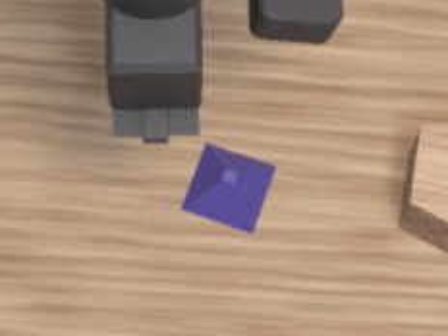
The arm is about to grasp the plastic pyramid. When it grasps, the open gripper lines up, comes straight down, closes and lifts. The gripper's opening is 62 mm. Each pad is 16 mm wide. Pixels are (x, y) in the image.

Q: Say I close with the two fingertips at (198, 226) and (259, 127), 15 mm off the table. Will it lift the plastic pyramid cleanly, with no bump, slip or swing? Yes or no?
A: No
